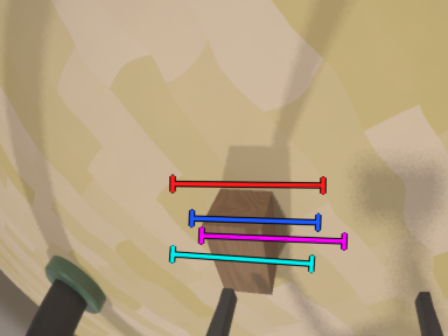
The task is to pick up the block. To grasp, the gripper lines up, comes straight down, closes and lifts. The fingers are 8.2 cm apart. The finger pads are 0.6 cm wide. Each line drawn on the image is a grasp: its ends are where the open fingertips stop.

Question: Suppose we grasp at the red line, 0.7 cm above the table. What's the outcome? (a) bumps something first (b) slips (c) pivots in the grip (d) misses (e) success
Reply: d
